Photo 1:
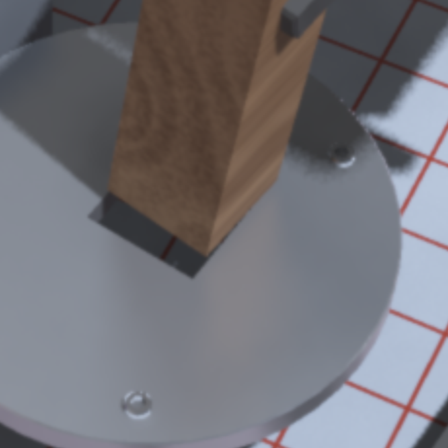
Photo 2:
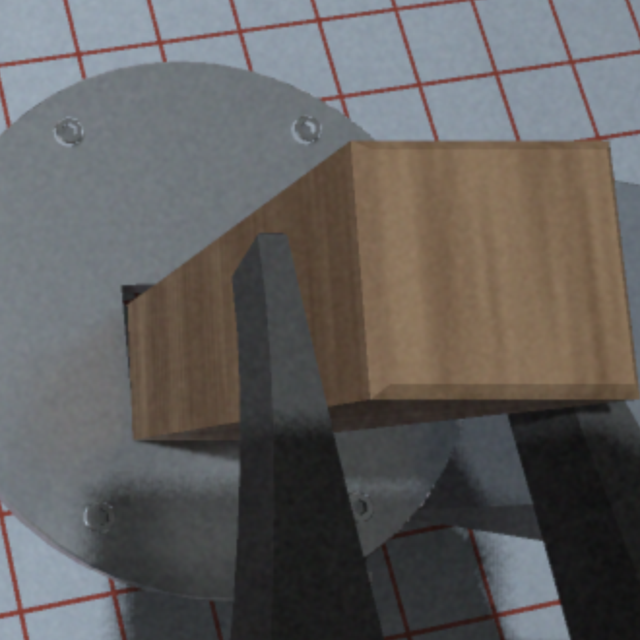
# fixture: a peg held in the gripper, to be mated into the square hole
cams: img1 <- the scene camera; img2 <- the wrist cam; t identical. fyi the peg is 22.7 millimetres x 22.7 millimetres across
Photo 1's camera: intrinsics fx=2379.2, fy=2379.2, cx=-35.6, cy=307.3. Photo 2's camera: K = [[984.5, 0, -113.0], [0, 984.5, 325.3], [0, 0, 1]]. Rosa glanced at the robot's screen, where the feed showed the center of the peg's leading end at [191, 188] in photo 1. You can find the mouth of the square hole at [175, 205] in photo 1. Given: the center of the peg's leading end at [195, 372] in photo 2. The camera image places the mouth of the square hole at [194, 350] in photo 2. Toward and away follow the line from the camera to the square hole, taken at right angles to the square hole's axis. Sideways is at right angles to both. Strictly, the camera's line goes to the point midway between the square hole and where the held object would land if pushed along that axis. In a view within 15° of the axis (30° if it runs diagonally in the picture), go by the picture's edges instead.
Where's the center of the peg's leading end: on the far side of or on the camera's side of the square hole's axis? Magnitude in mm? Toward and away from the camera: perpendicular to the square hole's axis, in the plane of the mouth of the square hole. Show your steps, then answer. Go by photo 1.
Photo 1: tip at [191, 188], square hole at [175, 205]
Photo 2: tip at [195, 372], square hole at [194, 350]
Let g be the gap along the axis, d the offset away from photo 1's camera, and s the offset to the right in photo 1
s ≈ 2.7 mm
In photo 1 it looks 3.3 mm out along the axis: 0.58 g + 0.82 d = 3.3
In photo 2 it looks 3.3 mm across the axis (down is positive): 0.99 d + 0.12 s = 3.3
Solving: g = 1.4 mm, d = 3.0 mm
So: far side, 3.0 mm
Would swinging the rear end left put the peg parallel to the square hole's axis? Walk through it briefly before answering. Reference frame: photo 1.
Tip at [191, 188]
50 mm back along its center line: [232, 17]
If it were straight, that would be at [205, 17]
The difference has a component of 26.4 px right
At about 5.94 px/mm, that's 26.4 / 5.94 = 4.4 mm
Its rear end leans asin(4.4 / 50) = 5° that way, so its tip points left
So: yes
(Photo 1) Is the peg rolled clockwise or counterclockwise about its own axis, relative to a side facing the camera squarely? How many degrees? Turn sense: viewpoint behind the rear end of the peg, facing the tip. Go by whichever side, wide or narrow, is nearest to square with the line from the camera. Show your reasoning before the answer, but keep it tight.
Across its tip, its midline runs from [148, 159] to [235, 218]
Square to the camera, that would run from [138, 176] to [244, 201]
So it's rolled about 25° clockwise
So: clockwise, 25°
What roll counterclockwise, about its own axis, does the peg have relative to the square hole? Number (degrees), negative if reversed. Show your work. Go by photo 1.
Across its tip, its midline runs from [148, 159] to [235, 218]
Matched to the square hole, that would run from [146, 160] to [236, 217]
So it's rolled about 2° clockwise
So: -2
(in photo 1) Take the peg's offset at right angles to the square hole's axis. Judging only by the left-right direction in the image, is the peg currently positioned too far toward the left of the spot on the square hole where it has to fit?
No
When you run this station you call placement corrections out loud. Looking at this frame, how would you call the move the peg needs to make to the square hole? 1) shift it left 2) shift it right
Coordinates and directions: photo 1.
1
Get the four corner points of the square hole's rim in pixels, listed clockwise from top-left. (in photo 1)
[158, 133], [263, 193], [192, 279], [86, 217]
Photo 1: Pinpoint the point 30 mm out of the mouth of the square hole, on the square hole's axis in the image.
[182, 107]
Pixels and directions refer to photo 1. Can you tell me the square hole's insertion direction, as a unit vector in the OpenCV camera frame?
[0.03, 0.54, 0.84]
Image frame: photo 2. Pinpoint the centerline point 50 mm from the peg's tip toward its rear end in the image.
[325, 326]
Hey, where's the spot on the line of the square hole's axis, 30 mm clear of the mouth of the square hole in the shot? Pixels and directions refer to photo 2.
[274, 311]
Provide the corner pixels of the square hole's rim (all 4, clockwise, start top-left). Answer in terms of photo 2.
[121, 284], [254, 282], [270, 417], [133, 421]
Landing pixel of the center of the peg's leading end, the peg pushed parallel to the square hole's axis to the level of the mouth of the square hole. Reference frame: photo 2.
[192, 373]
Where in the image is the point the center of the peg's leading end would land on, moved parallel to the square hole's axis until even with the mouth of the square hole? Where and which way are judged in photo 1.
[191, 193]
